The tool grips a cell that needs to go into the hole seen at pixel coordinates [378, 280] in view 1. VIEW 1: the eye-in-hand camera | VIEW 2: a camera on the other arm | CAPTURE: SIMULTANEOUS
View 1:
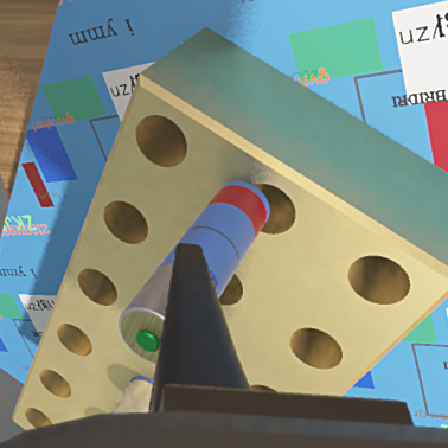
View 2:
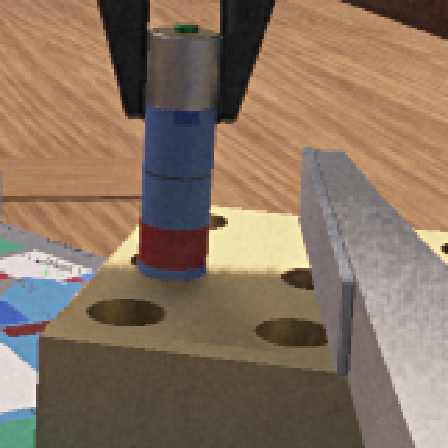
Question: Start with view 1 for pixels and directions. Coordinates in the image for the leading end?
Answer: (243, 204)

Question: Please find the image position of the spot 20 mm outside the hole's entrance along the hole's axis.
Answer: (361, 335)

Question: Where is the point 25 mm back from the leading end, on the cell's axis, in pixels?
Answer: (203, 262)

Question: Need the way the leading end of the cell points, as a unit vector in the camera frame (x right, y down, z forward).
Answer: [0.42, -0.48, 0.77]

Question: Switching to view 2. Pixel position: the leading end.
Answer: (172, 270)

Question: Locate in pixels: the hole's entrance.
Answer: (196, 220)

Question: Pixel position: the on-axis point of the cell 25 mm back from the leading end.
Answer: (178, 153)

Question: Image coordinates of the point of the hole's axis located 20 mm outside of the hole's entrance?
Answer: (201, 137)

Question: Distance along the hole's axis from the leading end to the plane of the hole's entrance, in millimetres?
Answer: 0.1 mm

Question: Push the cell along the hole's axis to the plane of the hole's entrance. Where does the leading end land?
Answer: (172, 271)

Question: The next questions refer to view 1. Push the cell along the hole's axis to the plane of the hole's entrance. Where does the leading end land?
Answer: (243, 204)

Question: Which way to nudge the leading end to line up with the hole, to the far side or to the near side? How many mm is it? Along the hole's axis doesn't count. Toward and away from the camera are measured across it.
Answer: 2.7 mm to the far side

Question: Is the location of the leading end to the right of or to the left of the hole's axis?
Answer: Left

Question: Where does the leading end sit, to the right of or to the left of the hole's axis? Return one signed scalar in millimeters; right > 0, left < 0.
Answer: -37.7

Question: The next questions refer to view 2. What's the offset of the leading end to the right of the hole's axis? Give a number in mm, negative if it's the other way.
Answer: -4.7

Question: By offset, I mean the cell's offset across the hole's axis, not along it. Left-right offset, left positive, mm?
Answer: 4.7 mm
